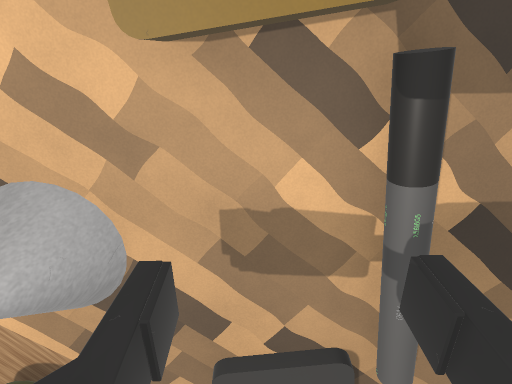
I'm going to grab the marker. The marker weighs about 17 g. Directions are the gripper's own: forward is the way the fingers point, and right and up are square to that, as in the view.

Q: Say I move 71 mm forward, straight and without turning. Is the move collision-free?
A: No

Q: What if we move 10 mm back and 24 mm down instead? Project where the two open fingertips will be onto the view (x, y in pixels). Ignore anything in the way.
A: (178, 378) and (404, 372)

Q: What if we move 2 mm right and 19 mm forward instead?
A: (193, 249) and (384, 245)

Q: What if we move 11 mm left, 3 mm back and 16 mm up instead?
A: (124, 249) and (377, 243)

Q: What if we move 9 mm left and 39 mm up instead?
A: (119, 161) and (395, 156)
